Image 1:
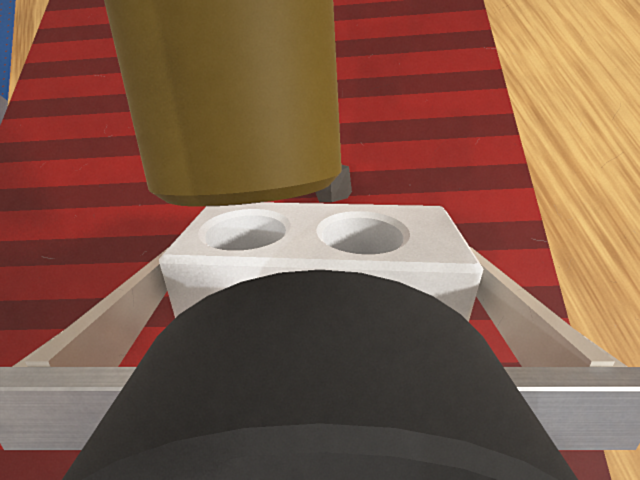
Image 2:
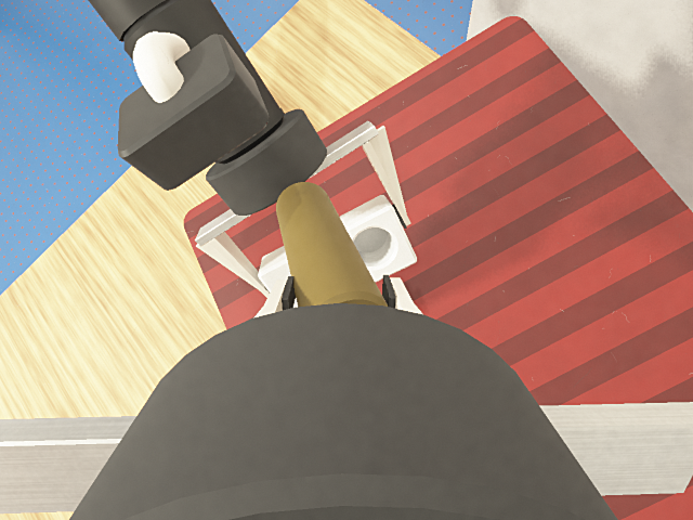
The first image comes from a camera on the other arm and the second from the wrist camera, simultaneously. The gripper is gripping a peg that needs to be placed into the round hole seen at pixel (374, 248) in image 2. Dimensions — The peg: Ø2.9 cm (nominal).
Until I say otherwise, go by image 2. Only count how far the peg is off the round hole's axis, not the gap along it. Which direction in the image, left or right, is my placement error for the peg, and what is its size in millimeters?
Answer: Left, 34.8 mm
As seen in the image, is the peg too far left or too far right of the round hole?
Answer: Too far left
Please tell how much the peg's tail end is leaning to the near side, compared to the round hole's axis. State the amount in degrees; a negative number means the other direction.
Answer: -9
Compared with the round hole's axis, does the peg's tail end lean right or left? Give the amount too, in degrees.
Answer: 7° right
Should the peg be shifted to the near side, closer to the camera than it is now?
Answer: No
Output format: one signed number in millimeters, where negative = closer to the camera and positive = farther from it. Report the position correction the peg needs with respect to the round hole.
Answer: 54.5
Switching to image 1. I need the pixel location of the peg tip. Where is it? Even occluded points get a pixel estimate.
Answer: x=251, y=188
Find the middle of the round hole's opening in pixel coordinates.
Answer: x=245, y=227
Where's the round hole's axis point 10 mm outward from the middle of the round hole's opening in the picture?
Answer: x=242, y=202
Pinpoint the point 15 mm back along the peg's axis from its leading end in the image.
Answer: x=237, y=85
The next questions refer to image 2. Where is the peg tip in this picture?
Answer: x=303, y=206
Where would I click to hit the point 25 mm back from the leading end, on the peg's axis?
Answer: x=311, y=228
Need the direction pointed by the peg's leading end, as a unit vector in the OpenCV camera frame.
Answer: [-0.26, -0.54, 0.80]
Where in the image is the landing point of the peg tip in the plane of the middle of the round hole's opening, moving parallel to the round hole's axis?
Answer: x=303, y=187
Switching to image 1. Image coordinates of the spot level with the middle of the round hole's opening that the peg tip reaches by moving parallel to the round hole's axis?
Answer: x=270, y=357
